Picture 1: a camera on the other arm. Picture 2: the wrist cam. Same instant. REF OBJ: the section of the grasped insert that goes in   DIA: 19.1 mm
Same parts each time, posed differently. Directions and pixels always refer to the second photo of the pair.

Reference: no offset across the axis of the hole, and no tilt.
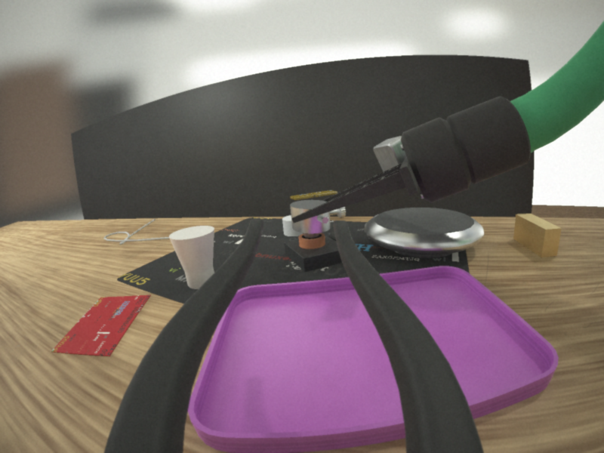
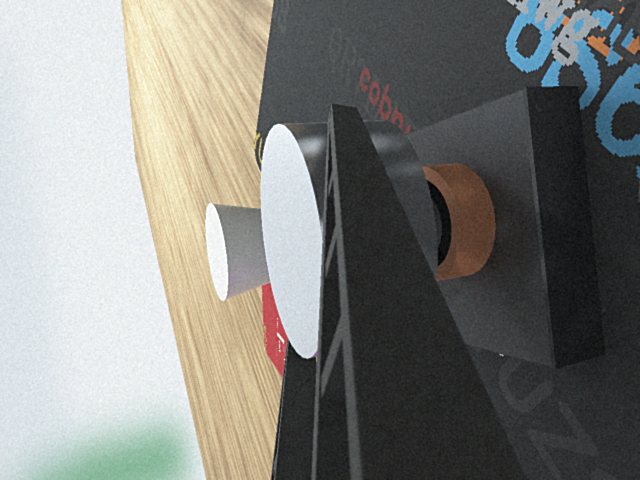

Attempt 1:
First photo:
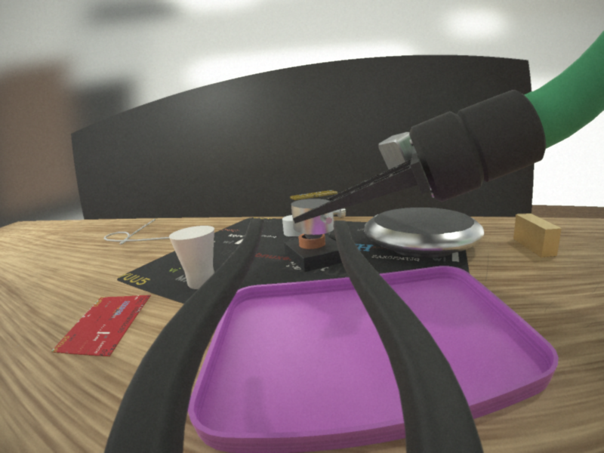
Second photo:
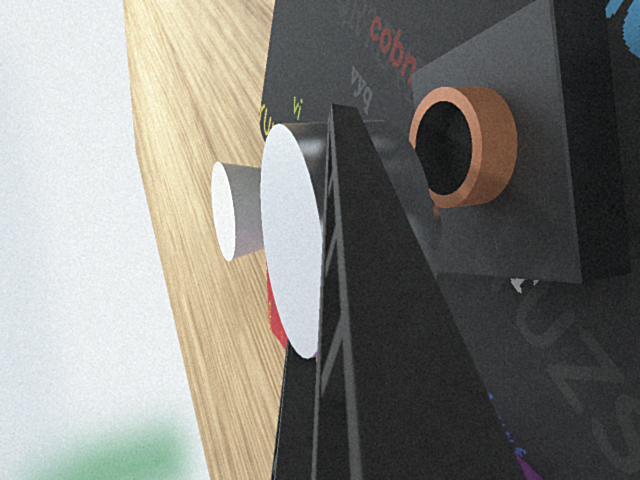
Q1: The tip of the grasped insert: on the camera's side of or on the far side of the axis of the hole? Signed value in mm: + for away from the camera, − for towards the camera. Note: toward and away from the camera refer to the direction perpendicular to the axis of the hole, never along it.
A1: 3.4
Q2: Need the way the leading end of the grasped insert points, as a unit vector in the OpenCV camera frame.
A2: [0.92, -0.12, 0.38]

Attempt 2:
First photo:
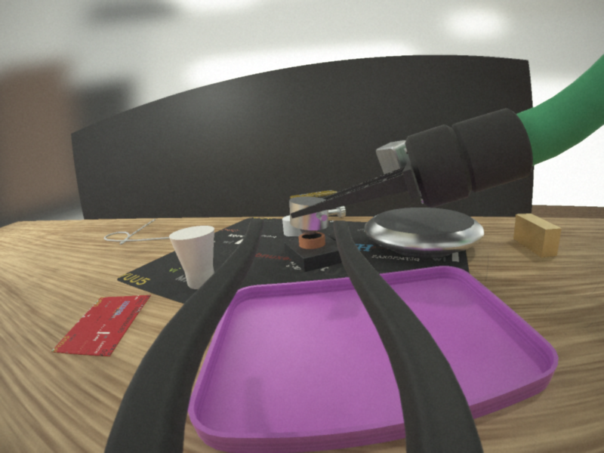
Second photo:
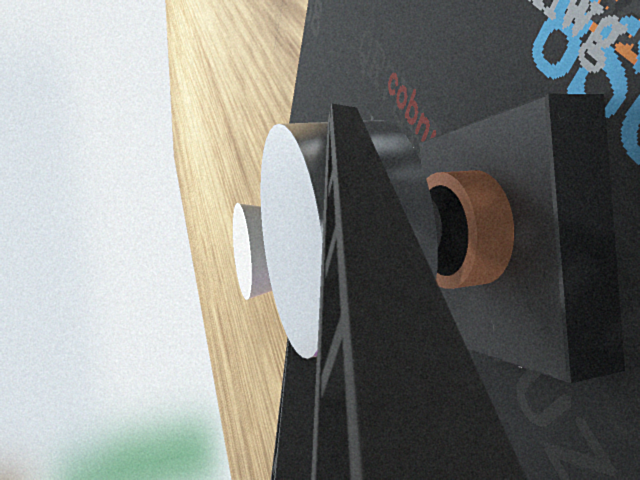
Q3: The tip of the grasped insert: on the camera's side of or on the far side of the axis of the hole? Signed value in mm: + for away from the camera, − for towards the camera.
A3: 1.9
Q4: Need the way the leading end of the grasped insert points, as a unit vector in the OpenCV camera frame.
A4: [0.92, -0.12, 0.38]
